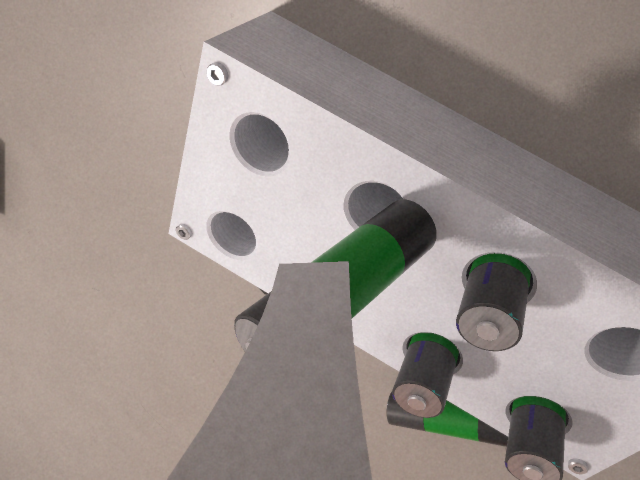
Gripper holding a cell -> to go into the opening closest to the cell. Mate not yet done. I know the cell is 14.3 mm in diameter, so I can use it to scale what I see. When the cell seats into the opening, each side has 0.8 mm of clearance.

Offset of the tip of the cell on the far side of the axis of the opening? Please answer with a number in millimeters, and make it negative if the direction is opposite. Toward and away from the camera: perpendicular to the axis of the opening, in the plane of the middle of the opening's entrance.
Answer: -4.1
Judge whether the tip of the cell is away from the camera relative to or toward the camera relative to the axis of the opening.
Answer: Toward
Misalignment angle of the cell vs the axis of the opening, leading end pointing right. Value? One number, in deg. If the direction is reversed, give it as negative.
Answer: 17
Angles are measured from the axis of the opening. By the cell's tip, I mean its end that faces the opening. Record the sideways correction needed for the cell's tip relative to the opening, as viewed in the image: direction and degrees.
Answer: Left, 17°
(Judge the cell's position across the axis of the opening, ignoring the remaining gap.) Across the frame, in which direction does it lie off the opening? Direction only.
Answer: right
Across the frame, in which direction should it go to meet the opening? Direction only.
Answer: left
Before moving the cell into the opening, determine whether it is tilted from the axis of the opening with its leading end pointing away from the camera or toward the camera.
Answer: Toward
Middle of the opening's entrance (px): (376, 212)
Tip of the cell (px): (411, 225)
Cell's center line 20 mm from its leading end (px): (360, 267)
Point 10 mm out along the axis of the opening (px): (363, 233)
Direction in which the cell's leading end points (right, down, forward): [0.66, -0.47, 0.59]
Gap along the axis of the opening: 3.8 mm
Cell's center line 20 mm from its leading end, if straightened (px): (387, 275)
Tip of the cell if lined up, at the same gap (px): (371, 219)
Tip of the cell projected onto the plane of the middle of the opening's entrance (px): (415, 217)
